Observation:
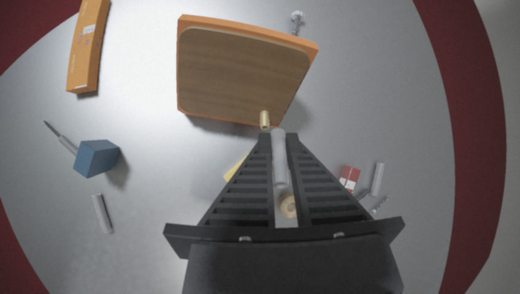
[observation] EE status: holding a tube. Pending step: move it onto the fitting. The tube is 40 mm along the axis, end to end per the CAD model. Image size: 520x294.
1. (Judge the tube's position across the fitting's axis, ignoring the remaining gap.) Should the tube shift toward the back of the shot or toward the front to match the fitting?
Toward the front
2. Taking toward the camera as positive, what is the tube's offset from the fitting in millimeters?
-3.5 mm
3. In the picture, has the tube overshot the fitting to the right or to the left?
It has overshot to the right.
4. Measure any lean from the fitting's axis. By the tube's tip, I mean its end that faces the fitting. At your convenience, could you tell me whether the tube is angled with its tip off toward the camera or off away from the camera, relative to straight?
Away
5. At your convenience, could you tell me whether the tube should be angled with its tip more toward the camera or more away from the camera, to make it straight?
Toward
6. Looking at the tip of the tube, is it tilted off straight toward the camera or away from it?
Away
